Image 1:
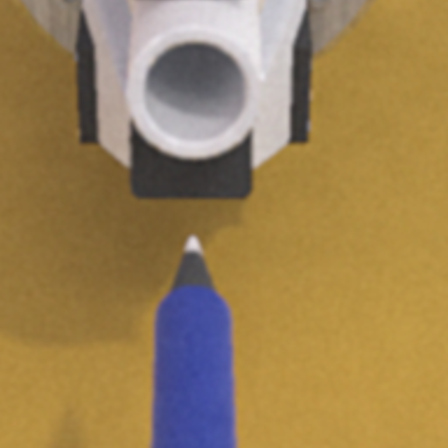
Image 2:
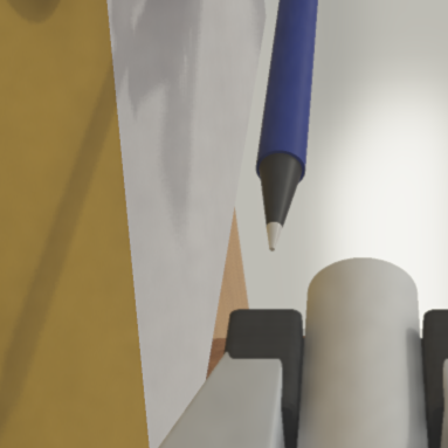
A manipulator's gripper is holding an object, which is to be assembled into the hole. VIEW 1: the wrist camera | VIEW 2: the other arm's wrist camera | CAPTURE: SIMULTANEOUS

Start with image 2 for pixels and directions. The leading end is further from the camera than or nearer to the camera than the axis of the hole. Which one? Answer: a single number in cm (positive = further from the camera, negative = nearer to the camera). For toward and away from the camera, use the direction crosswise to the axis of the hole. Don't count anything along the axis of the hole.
0.13
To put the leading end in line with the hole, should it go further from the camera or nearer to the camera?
Nearer
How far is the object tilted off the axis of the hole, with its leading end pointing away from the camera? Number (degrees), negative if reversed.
0.5
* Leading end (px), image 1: (192, 240)
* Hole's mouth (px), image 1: (194, 94)
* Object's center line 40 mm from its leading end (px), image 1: (193, 406)
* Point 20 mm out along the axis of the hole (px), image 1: (193, 161)
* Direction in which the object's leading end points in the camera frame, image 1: [0.01, -0.62, 0.78]
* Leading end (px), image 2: (272, 249)
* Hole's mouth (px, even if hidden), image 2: (362, 294)
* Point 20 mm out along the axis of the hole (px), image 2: (362, 209)
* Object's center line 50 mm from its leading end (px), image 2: (290, 80)
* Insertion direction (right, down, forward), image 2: [0.00, 0.64, -0.77]
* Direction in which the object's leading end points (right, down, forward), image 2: [0.00, 0.65, -0.76]
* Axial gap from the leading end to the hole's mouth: 1.04 cm
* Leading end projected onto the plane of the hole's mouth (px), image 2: (267, 295)
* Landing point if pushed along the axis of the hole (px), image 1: (193, 204)
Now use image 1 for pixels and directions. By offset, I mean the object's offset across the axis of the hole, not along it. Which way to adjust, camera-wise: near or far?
Near.
